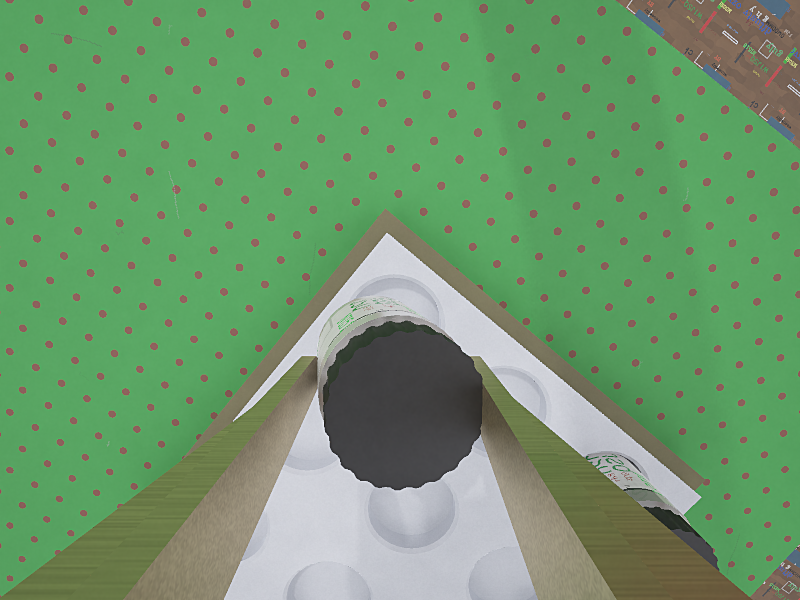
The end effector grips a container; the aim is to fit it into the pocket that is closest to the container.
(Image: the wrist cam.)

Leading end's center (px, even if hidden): (372, 349)
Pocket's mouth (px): (394, 325)
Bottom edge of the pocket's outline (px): (394, 371)
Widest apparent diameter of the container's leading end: 100 px
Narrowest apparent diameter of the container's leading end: 94 px
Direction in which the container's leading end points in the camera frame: [-0.20, -0.13, 0.97]

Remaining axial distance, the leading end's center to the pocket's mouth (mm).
Can't tell exactly from nearly end-on: about 20 to 39 mm. A side view would help.
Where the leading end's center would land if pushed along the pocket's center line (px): (377, 329)
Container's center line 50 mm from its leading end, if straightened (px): (359, 406)

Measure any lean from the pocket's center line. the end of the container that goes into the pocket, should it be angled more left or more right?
right

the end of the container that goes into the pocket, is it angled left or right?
left

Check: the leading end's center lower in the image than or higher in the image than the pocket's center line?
Lower

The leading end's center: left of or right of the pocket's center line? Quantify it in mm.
Left, 7.1 mm

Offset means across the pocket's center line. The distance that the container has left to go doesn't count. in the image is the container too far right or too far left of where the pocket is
too far left
